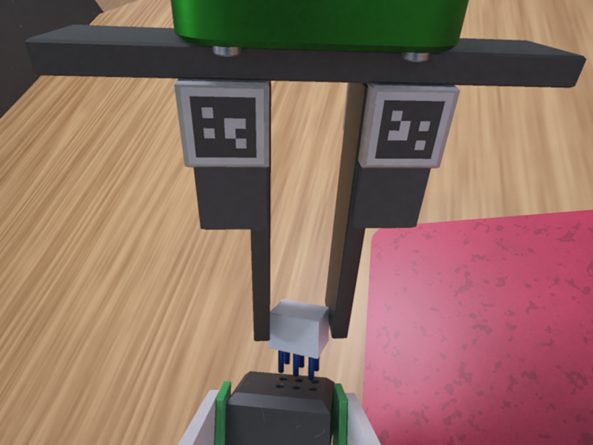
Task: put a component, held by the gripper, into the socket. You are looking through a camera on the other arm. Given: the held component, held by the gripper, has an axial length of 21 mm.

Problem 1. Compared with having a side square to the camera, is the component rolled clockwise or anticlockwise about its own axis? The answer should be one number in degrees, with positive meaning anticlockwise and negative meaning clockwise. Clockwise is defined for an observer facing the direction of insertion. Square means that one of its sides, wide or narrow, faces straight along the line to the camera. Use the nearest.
-20

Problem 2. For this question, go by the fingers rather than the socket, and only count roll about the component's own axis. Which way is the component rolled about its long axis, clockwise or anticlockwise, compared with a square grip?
clockwise

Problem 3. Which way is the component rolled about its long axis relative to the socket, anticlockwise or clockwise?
clockwise

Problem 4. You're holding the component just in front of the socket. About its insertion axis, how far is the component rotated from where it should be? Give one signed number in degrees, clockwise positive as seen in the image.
+12°

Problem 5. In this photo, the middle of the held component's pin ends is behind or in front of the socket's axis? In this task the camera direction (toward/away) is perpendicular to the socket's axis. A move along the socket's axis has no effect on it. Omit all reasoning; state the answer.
behind

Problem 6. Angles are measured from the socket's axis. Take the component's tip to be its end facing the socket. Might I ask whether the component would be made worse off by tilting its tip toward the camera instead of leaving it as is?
No

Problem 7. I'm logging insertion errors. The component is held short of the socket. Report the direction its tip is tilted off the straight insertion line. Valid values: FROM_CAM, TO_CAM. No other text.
FROM_CAM

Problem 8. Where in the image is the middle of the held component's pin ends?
(298, 370)

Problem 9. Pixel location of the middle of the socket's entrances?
(297, 383)

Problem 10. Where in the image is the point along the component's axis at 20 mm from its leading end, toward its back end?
(299, 312)

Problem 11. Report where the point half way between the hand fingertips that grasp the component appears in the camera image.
(298, 321)

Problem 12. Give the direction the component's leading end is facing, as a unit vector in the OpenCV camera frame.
[-0.01, 0.98, 0.21]

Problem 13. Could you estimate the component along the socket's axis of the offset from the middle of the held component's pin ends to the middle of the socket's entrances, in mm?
2.7 mm

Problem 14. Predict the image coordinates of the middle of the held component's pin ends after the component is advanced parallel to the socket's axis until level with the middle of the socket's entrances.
(298, 378)

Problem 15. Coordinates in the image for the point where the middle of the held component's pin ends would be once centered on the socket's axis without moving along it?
(297, 375)

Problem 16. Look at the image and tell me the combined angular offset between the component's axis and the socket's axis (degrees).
10°
